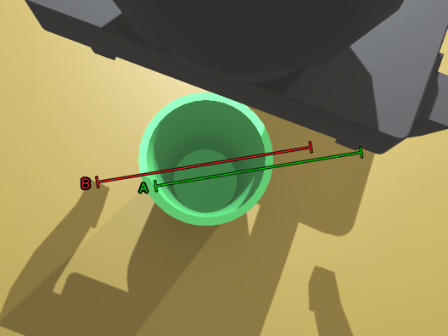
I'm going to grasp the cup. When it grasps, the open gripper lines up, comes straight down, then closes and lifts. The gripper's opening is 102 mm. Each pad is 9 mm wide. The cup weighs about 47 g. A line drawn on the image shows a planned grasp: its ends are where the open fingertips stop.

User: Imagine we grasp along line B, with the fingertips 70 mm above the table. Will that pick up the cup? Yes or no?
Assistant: Yes
